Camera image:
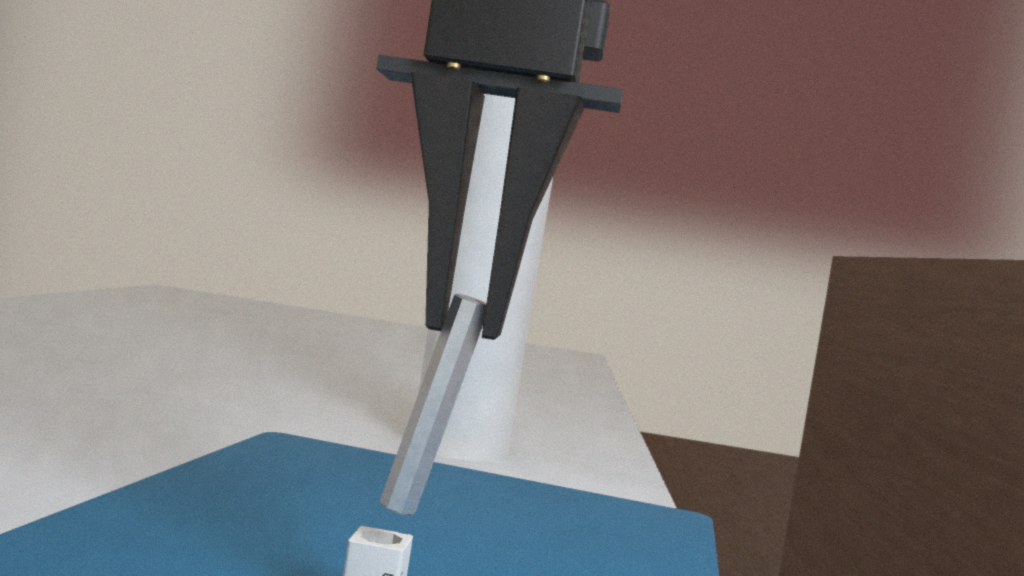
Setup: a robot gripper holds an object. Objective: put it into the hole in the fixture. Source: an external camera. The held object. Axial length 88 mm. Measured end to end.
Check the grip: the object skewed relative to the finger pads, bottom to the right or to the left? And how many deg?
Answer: left, 11°
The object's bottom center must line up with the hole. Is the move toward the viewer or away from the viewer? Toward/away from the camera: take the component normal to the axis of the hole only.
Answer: away
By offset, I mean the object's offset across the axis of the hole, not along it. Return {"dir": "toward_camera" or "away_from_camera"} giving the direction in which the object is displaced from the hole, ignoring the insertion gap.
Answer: {"dir": "toward_camera"}
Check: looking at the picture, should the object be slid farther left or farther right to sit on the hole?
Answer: Farther left
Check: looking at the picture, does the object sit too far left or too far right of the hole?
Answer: Too far right
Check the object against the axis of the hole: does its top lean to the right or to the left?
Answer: right
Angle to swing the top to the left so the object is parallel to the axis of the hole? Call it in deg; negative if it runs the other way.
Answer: 11
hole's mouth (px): (381, 537)
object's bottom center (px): (397, 508)
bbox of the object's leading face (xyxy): [381, 500, 412, 515]
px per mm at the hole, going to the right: 2.5
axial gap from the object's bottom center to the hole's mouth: 13.9 mm
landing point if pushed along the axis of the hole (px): (392, 542)
